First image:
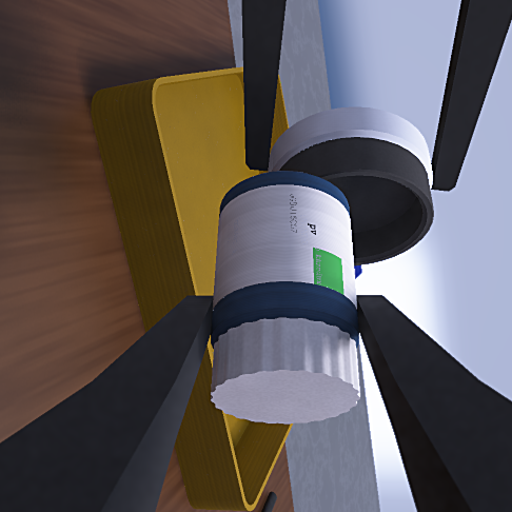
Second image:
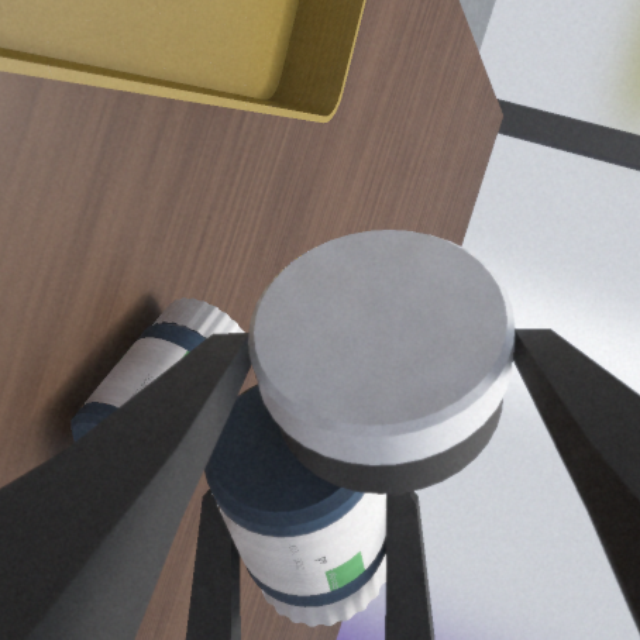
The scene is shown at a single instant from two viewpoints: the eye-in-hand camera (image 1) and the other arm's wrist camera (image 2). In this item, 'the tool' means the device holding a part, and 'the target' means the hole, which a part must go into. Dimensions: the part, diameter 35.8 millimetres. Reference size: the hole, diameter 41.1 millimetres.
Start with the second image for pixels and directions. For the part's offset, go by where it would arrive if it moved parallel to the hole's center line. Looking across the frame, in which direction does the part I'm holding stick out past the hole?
To the left.

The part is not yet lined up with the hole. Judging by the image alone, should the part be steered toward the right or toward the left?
Toward the right

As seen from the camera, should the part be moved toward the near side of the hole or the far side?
far
